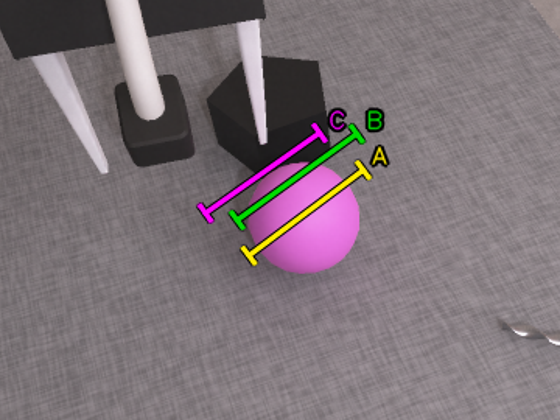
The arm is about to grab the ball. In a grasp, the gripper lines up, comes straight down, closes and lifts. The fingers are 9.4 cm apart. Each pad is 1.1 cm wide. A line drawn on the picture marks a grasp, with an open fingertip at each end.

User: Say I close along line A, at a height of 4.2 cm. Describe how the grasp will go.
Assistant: It's held firmly, and lifts cleanly.
